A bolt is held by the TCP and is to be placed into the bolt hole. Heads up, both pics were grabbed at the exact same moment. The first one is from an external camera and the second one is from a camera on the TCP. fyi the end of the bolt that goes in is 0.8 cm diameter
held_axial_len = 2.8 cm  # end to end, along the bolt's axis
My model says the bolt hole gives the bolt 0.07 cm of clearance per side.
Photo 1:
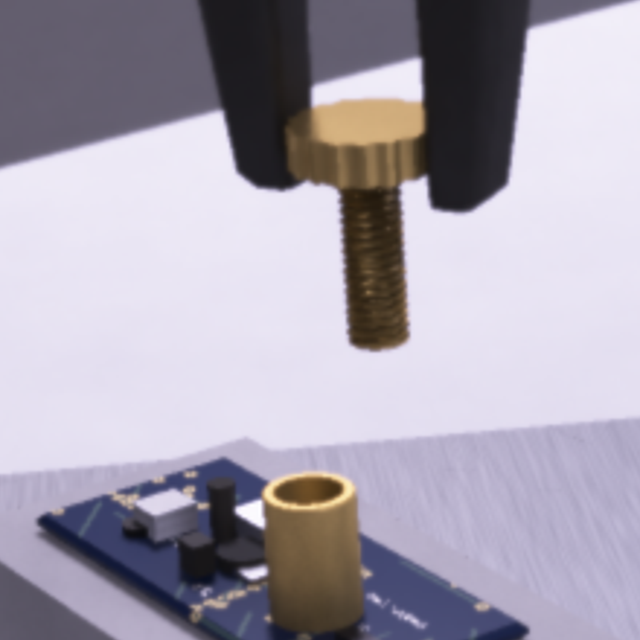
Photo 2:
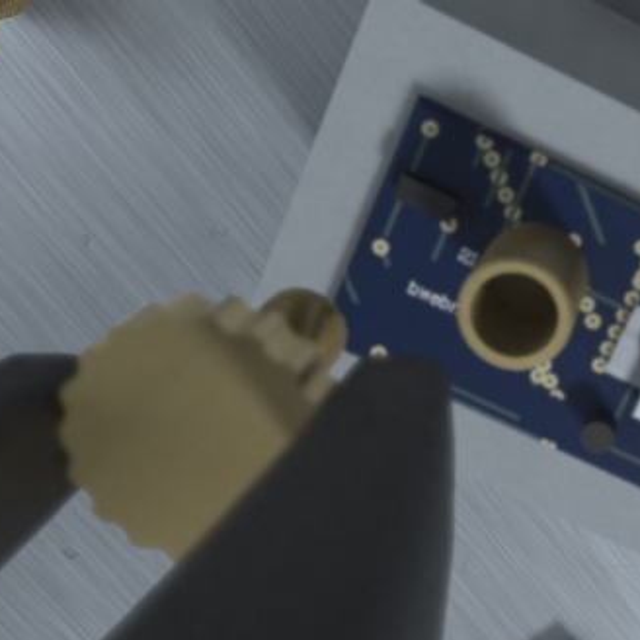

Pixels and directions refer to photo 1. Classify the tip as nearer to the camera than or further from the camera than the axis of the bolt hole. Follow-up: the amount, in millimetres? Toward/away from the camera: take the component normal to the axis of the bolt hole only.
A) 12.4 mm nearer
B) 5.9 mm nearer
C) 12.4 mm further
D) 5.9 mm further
A
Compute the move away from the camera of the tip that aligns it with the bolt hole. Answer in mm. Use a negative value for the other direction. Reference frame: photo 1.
12.4
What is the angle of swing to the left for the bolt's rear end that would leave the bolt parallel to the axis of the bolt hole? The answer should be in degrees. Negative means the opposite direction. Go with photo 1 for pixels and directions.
0
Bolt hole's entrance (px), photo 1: [308, 490]
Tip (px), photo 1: [378, 340]
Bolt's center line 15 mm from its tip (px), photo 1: [371, 224]
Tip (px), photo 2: [303, 330]
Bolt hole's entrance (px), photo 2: [514, 315]
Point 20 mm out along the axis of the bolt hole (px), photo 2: [483, 375]
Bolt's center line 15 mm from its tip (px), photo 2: [251, 384]
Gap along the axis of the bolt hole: 24.5 mm
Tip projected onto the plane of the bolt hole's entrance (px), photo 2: [369, 262]
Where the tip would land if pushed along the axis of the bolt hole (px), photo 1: [389, 526]
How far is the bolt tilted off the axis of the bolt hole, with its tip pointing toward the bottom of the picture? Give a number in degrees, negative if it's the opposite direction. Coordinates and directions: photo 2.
0
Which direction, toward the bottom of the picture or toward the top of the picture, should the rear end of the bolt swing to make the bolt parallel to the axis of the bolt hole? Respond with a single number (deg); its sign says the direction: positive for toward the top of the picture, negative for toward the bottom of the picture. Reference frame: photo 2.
0
